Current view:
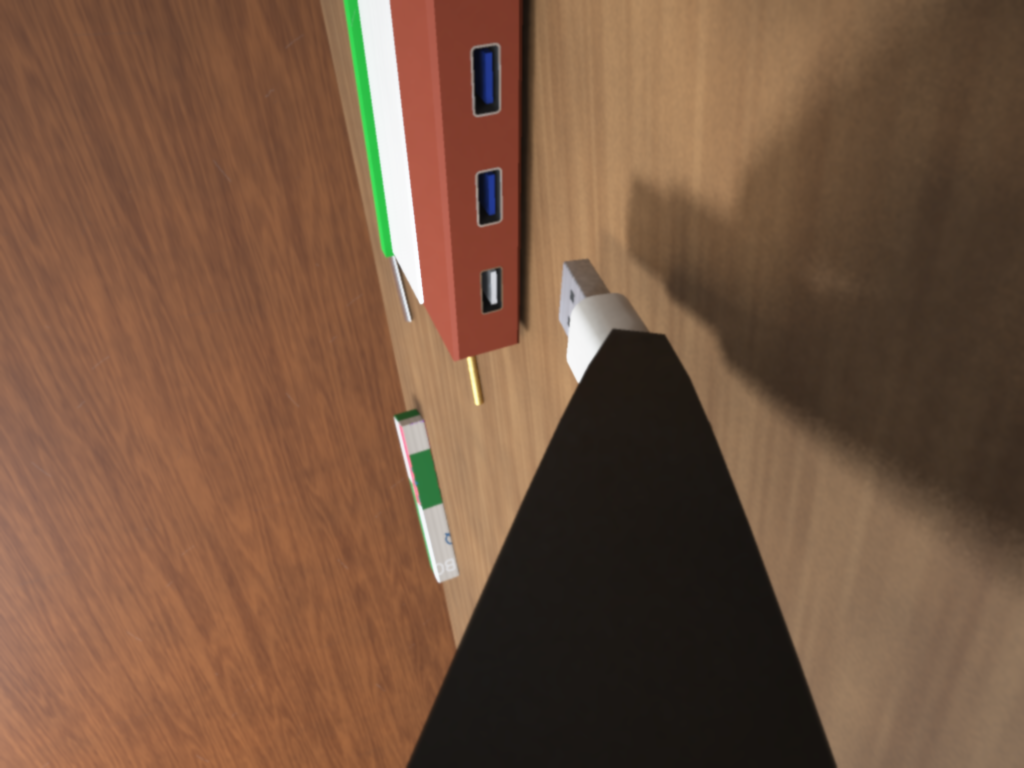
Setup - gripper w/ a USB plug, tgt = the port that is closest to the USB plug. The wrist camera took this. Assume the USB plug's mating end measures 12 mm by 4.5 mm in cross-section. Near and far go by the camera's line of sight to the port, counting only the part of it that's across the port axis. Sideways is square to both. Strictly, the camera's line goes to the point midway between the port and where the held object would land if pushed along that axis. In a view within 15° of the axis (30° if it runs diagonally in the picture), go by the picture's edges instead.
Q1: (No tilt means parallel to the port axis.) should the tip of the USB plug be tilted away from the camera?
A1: no
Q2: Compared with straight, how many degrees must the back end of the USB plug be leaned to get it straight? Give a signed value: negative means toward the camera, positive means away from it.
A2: +7°
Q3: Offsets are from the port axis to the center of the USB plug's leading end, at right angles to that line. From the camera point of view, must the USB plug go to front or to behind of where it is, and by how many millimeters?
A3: To behind, 5.6 mm
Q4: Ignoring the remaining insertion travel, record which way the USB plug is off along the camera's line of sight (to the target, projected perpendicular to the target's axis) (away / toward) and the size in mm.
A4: Toward, 5.6 mm
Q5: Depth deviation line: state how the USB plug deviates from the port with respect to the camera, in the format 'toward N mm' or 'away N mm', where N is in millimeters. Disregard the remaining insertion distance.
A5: toward 5.6 mm
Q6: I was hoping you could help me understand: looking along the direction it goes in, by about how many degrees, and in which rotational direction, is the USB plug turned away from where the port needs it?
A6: 2° clockwise
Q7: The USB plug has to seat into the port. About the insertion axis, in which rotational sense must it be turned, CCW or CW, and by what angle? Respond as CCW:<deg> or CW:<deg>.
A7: CCW:2
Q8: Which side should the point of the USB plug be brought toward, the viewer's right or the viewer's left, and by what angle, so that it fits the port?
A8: The viewer's left, 5°
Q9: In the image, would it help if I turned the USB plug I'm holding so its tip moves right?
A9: No
